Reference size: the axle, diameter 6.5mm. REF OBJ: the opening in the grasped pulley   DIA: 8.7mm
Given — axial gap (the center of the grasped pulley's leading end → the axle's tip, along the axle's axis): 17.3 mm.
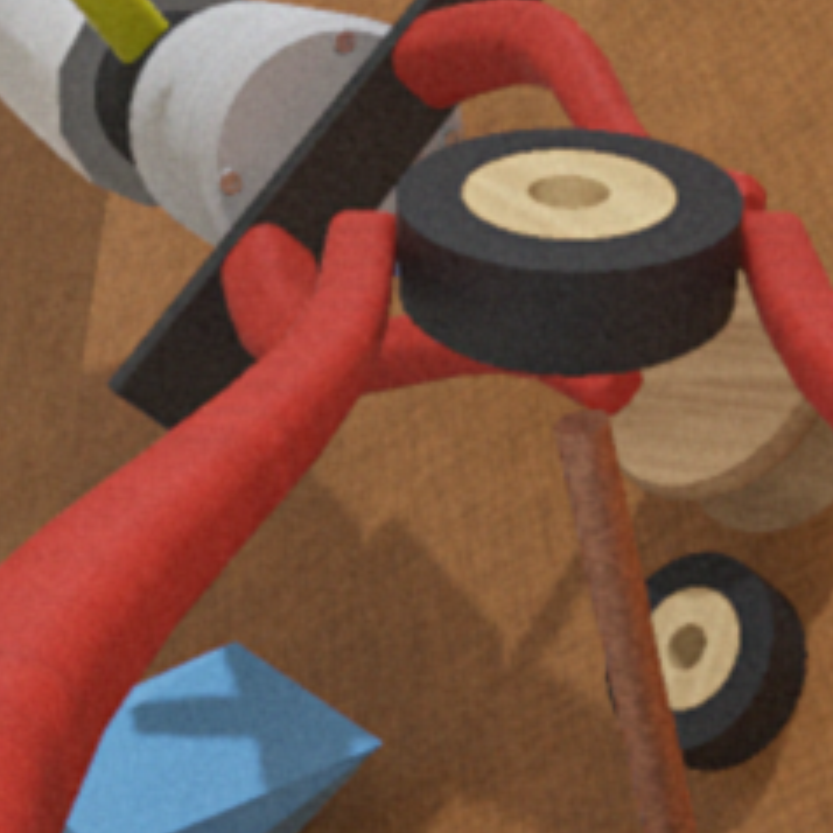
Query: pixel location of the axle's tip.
(581, 422)

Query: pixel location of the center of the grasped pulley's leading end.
(566, 292)

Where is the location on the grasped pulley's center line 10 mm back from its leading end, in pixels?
(568, 208)

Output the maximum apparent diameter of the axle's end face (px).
57 px

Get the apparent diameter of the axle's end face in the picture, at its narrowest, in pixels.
24 px

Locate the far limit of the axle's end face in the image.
(578, 410)

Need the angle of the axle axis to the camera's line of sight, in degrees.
65 degrees

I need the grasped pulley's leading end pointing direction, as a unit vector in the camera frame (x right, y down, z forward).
[0.00, 0.92, 0.40]

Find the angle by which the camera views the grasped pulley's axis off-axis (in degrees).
62 degrees

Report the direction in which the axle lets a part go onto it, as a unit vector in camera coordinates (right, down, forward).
[0.21, 0.94, 0.25]

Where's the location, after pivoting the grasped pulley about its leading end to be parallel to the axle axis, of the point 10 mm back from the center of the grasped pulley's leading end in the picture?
(547, 205)

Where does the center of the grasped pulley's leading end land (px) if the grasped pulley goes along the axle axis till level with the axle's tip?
(597, 437)

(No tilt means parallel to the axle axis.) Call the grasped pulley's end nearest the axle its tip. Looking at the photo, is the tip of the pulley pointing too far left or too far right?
It's pointing too far left.

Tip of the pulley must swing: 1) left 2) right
2

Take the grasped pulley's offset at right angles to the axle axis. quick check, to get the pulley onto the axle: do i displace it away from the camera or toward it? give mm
away from the camera, 4.6 mm

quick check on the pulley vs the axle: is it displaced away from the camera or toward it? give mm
toward the camera, 4.6 mm

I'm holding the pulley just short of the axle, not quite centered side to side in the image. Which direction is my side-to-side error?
Rightward.

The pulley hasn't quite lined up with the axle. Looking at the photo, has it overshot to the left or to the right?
It has overshot to the right.

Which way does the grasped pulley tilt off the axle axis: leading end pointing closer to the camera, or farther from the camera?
farther
